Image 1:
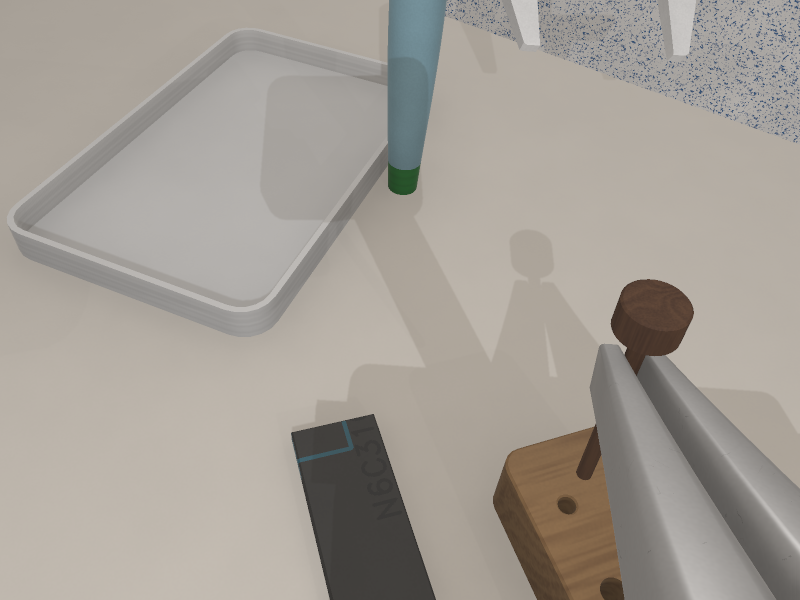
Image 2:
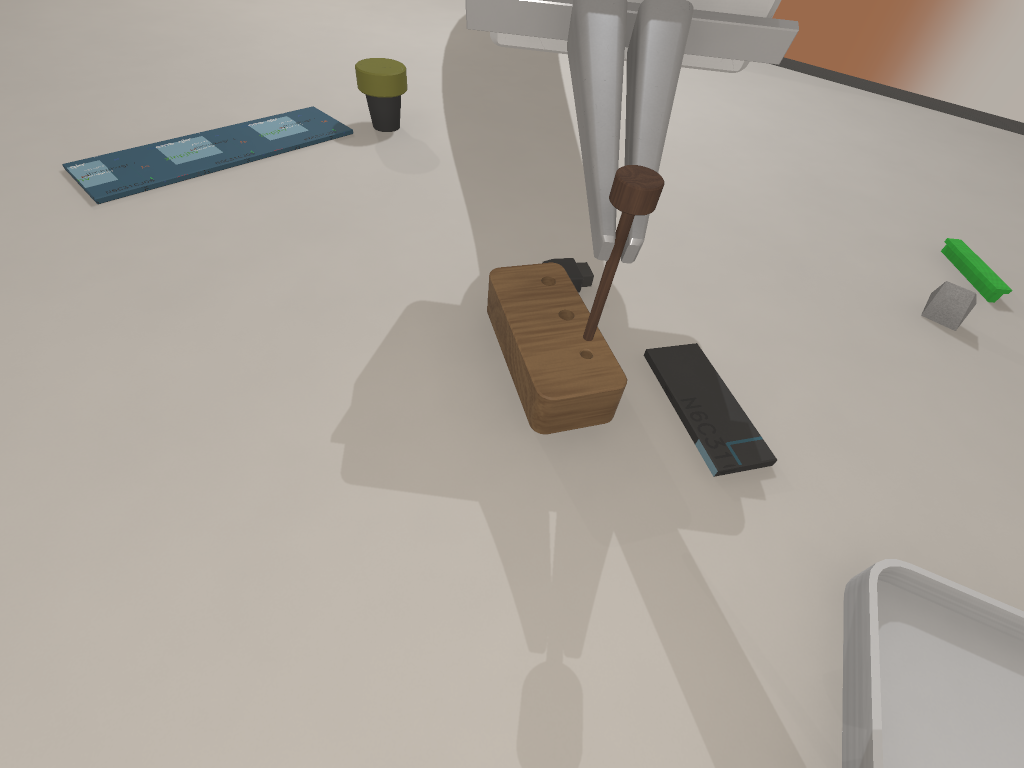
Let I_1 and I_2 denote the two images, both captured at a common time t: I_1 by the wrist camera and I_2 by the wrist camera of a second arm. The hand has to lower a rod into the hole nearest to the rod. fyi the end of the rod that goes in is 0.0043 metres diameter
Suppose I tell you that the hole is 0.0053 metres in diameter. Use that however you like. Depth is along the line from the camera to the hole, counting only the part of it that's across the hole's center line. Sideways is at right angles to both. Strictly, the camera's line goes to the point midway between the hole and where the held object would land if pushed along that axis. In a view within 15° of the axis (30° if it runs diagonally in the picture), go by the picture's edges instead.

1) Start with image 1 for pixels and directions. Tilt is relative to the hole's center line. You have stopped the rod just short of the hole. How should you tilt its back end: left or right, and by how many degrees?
Right, 2°

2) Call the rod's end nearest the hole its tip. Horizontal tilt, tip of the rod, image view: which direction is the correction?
Left

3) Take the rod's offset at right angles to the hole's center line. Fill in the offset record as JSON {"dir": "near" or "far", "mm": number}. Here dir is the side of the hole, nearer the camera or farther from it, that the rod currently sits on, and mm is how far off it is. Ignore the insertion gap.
{"dir": "far", "mm": 4}

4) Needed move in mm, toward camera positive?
4 mm

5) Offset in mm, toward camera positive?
-4 mm
